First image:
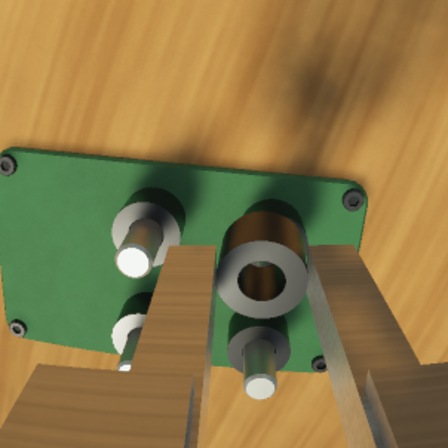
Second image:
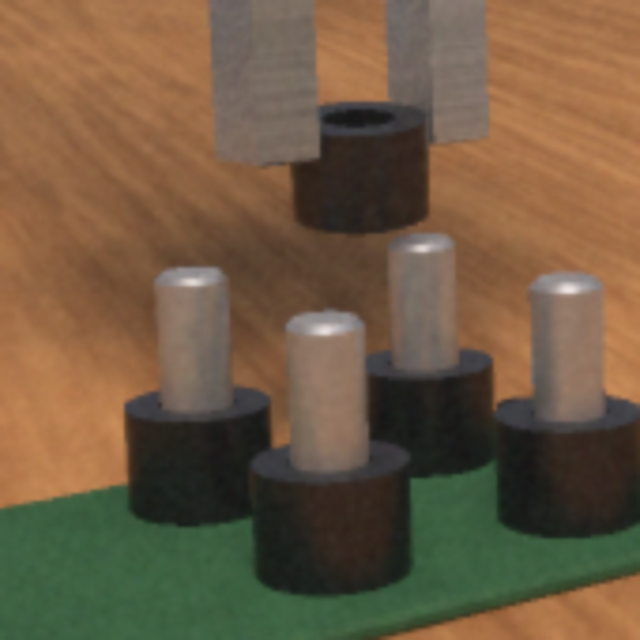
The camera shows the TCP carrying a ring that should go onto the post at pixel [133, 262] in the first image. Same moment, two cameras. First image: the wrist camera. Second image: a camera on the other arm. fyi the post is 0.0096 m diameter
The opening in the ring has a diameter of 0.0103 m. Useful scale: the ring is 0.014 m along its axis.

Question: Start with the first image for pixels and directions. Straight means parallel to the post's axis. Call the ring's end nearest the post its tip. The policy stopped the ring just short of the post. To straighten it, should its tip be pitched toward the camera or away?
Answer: Its tip should be pitched away from the camera.
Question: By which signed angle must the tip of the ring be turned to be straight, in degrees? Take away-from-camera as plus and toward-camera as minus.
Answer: +6°
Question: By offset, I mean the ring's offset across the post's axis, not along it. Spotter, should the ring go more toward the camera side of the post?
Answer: No
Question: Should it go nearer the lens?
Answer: No
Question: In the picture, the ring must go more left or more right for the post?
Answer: More left
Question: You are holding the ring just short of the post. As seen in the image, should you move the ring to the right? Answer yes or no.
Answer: No
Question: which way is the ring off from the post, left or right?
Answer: right
